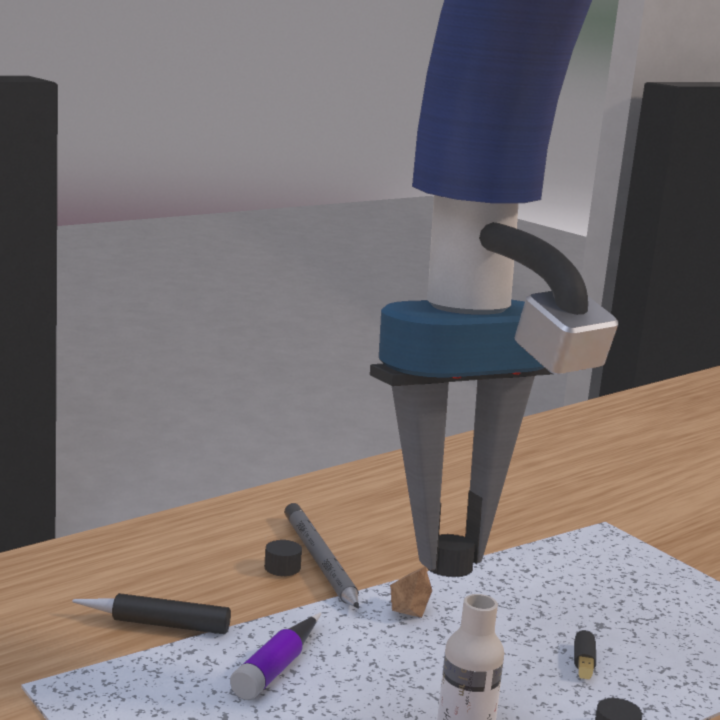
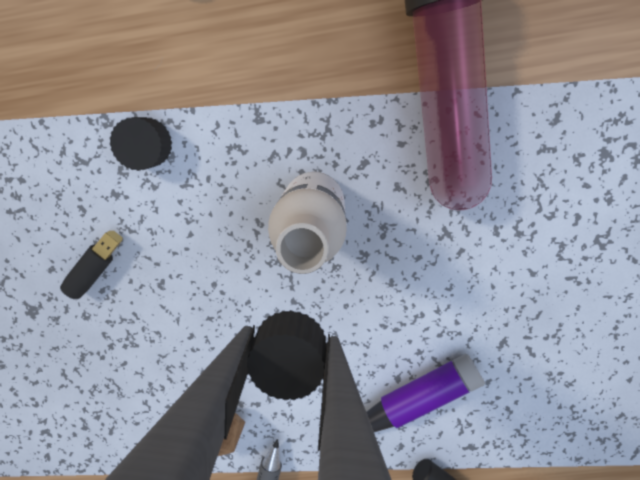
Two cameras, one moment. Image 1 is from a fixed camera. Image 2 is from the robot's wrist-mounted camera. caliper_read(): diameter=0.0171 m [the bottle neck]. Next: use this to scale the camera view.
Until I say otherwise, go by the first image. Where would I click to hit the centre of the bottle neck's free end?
[480, 601]
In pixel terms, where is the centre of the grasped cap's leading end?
[449, 568]
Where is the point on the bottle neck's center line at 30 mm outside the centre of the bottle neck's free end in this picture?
[487, 547]
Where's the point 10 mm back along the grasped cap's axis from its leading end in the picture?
[450, 550]
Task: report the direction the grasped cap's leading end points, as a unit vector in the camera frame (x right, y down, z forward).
[-0.05, 0.97, 0.22]
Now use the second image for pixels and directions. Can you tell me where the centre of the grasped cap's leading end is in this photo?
[291, 341]
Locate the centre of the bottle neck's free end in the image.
[302, 249]
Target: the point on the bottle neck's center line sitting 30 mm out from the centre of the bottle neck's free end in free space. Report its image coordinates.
[293, 282]
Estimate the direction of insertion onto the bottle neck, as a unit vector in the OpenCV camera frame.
[0.05, -0.27, 0.96]
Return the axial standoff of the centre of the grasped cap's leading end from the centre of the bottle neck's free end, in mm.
2.7 mm
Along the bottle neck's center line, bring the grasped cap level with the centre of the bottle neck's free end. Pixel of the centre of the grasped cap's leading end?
[291, 338]
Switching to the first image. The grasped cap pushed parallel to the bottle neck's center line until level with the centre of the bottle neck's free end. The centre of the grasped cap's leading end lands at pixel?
[449, 573]
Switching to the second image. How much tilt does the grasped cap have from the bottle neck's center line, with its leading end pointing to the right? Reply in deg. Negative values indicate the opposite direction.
0
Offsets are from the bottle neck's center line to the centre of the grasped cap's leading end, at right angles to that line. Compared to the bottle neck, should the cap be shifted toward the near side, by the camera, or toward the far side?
Toward the near side, 31.6 mm.
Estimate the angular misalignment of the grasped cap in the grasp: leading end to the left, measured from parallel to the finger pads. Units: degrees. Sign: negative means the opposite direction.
0
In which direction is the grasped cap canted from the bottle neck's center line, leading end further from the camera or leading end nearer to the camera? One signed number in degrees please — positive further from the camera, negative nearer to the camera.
-5
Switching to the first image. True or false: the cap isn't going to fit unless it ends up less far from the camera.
True
